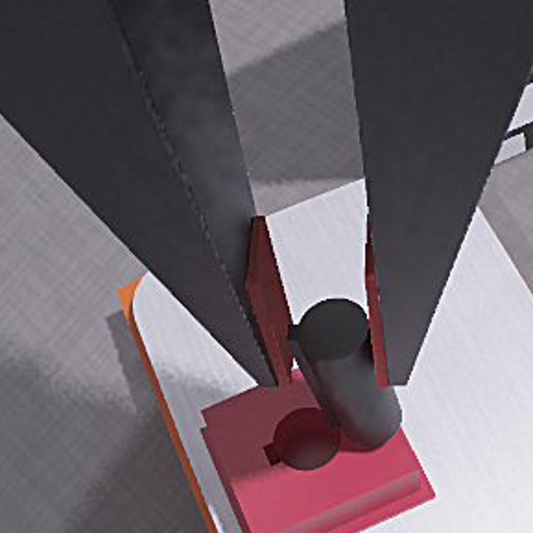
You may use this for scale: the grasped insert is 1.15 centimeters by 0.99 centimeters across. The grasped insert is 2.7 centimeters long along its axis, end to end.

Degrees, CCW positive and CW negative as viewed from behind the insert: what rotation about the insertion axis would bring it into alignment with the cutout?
25°
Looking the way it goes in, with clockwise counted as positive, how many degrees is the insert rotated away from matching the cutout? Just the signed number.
+25
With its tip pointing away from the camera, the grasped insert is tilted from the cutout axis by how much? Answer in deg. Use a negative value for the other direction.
-4
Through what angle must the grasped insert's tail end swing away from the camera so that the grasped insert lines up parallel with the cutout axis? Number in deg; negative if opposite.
-4
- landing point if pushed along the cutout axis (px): x=372, y=425
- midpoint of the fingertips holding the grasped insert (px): x=335, y=358
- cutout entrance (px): x=307, y=438
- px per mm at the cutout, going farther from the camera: 5.7
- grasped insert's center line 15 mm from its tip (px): x=351, y=372
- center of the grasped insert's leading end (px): x=371, y=417
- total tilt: 8°
